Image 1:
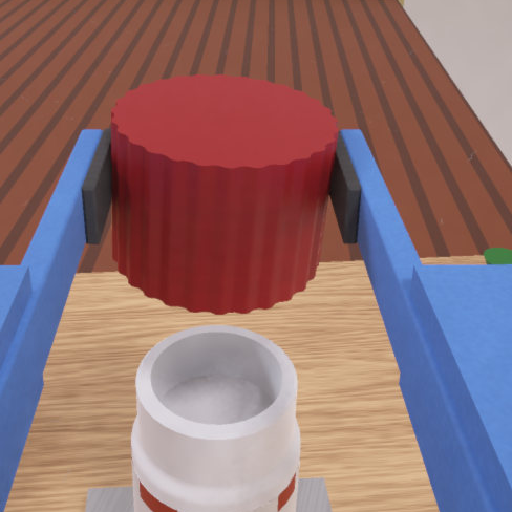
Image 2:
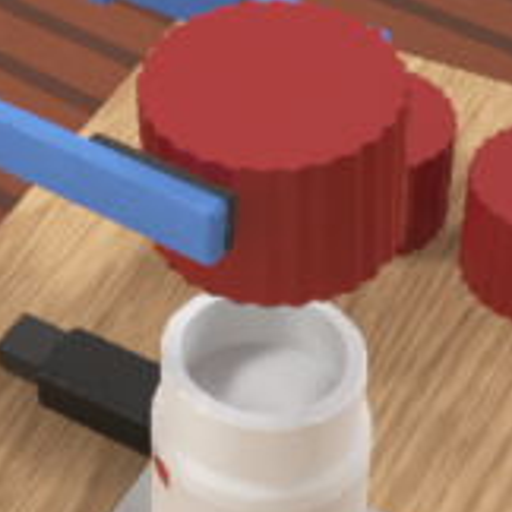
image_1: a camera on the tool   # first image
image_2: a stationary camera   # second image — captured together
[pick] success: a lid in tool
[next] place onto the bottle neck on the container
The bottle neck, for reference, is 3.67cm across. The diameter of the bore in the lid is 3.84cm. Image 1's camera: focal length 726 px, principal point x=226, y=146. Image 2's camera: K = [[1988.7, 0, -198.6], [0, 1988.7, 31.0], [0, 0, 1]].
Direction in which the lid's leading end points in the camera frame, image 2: [0.17, 0.78, 0.60]
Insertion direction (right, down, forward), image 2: [0.11, 0.79, 0.60]
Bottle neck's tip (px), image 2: x=263, y=350
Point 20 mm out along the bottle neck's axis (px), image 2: x=266, y=271
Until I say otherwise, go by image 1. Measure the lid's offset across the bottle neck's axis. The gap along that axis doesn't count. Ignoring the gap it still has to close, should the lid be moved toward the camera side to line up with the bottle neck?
Yes
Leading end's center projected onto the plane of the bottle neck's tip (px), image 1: x=214, y=371
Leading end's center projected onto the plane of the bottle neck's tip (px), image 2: x=269, y=351
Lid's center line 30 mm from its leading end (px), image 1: x=225, y=117
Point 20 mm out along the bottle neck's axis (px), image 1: x=217, y=302
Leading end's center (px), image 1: x=216, y=247
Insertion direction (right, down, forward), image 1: [-0.02, 0.91, 0.41]
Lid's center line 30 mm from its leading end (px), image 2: x=270, y=83
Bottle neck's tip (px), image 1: x=216, y=374
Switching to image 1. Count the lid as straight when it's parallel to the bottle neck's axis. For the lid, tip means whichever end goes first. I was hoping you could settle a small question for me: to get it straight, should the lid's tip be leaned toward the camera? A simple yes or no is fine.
Yes
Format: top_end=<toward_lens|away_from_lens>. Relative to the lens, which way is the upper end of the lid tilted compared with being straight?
top_end=toward_lens
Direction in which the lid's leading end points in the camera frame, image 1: [-0.06, 0.89, 0.44]
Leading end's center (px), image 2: x=274, y=216
